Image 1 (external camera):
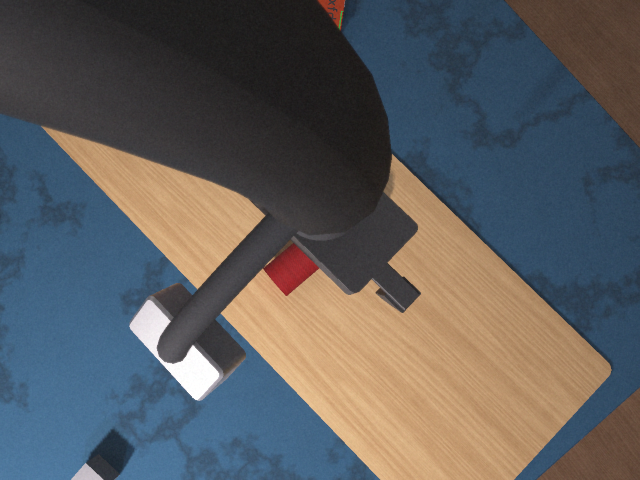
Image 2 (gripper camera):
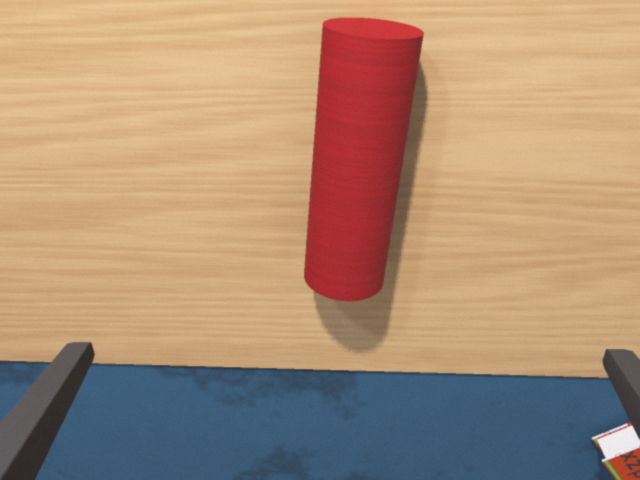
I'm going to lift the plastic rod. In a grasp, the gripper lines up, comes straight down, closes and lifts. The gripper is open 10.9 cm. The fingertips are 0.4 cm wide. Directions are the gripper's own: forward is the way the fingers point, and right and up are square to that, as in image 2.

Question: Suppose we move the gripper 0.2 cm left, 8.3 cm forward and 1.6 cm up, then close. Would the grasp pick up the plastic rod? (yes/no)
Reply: no

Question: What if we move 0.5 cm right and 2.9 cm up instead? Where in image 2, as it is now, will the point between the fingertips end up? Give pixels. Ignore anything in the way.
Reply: (373, 235)

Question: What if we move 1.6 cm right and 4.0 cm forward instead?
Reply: (402, 253)

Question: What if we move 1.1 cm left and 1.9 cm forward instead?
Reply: (297, 297)
